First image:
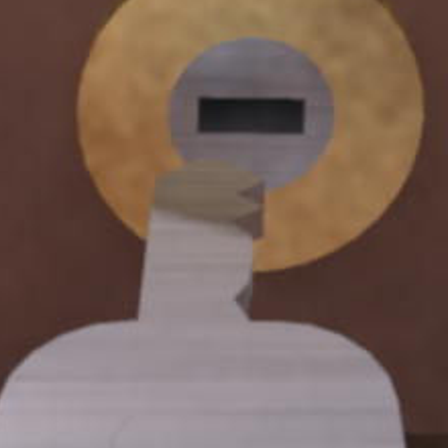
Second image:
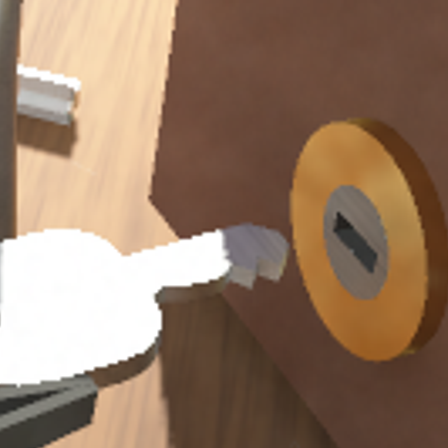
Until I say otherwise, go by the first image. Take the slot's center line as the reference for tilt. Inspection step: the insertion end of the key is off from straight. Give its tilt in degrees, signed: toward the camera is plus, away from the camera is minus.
4°
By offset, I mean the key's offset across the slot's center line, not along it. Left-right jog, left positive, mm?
-3.4 mm
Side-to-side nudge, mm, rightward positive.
3.4 mm
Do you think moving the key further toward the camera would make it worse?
No
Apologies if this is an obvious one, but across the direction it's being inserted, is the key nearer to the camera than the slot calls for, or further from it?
further
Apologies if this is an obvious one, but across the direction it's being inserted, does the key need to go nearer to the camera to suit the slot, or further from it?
nearer
